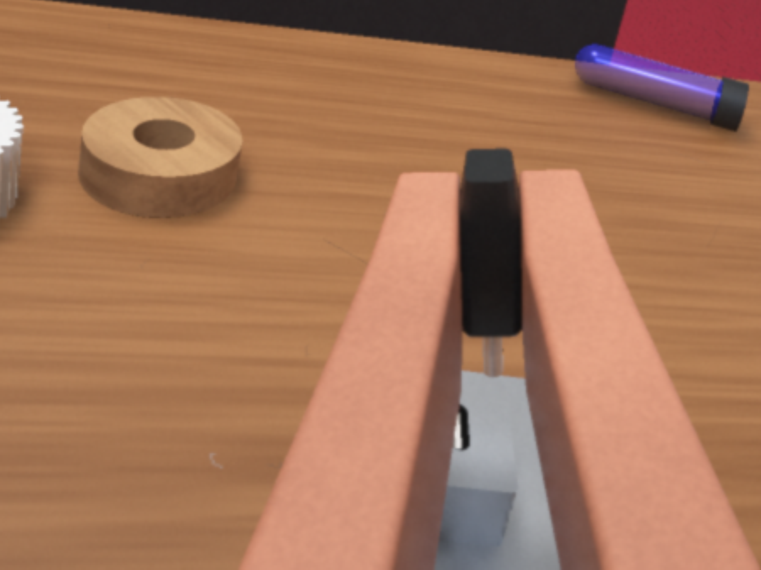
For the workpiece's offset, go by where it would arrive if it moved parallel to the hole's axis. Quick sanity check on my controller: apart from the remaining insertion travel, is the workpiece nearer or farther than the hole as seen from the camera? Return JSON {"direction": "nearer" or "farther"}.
{"direction": "nearer"}
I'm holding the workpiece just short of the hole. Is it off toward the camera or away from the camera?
It's off toward the camera.
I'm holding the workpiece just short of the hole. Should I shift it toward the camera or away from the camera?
I should shift it away from the camera.
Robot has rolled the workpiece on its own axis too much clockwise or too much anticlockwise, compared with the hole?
clockwise
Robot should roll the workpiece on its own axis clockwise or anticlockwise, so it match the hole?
anticlockwise
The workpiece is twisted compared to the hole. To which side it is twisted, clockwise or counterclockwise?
Clockwise
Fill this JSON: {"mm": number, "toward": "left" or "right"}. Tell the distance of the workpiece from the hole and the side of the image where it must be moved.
{"mm": 2.2, "toward": "left"}
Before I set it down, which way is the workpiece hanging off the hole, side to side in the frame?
Right
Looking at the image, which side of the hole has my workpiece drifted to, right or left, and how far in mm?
Right, 2.2 mm
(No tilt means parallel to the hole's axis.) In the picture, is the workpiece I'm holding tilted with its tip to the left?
No
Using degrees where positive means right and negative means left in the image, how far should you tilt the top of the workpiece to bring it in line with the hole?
13°
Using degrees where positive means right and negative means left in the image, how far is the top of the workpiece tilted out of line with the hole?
-13°
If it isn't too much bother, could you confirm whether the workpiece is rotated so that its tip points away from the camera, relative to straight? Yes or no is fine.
Yes
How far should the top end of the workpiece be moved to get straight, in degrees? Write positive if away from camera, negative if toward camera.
+2°
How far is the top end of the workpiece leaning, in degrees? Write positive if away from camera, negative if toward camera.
-2°
